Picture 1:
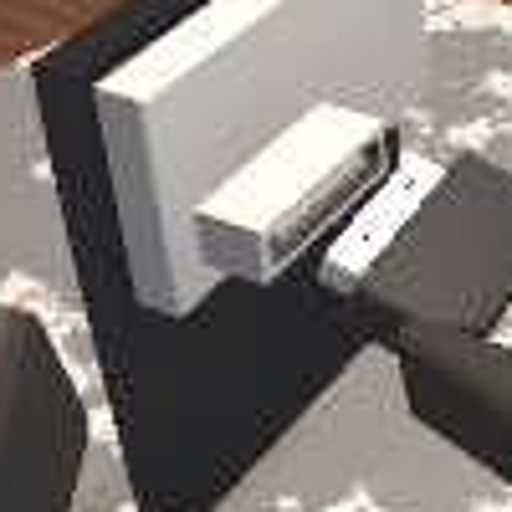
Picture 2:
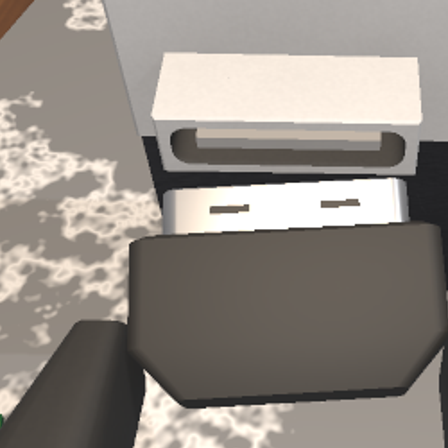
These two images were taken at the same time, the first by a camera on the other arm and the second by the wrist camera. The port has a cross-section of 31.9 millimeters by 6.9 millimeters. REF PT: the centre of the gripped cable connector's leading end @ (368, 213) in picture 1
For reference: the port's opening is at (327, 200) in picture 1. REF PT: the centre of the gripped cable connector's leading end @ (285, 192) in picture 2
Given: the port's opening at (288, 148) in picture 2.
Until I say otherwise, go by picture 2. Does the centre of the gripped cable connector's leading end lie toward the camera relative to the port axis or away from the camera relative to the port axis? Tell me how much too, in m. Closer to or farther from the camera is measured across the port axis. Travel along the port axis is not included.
0.0000 m
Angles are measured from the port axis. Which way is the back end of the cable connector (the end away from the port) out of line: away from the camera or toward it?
Away from the camera
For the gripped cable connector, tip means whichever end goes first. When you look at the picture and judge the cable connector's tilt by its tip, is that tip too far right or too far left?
The tip is too far left.
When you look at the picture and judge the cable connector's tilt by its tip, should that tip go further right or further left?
The tip should go further right.
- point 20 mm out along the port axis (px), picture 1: (432, 233)
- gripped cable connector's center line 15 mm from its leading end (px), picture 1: (449, 257)
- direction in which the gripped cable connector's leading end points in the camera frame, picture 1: [-0.88, -0.47, 0.07]
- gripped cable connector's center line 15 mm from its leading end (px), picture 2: (289, 303)
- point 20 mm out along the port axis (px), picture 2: (280, 266)
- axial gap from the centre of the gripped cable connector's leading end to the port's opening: 0.0079 m
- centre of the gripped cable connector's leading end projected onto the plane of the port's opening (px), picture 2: (288, 148)
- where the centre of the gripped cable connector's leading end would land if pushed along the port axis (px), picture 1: (327, 200)
